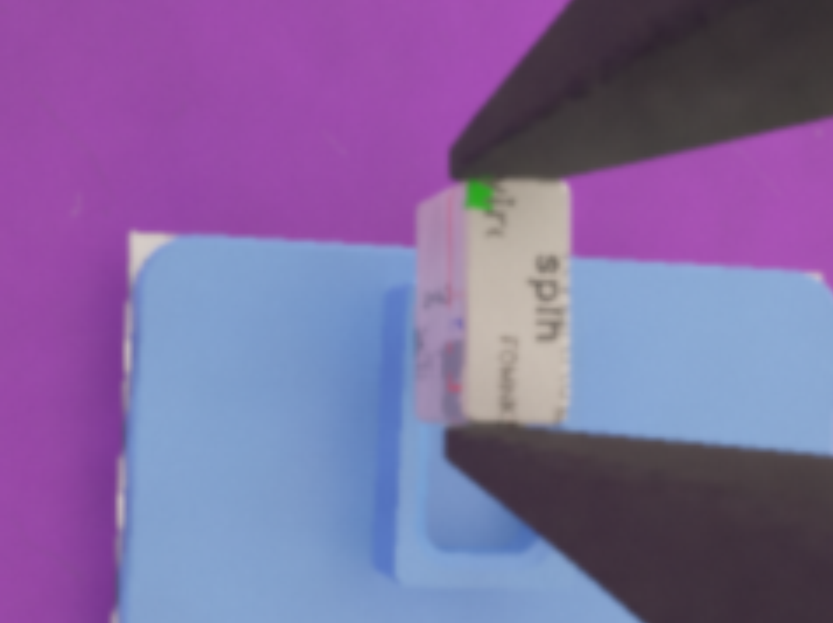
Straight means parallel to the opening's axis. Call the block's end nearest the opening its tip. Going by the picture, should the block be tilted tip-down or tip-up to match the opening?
tip-up

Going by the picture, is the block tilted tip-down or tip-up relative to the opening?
tip-down

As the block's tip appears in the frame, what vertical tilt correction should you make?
Tip tilted up

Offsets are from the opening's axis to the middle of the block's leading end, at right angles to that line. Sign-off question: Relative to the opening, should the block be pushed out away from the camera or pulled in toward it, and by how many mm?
Out away from the camera, 9.2 mm

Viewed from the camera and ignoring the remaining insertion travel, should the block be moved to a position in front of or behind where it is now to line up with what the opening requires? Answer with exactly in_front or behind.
behind

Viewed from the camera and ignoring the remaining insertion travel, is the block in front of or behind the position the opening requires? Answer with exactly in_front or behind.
in_front

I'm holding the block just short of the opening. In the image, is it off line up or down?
up
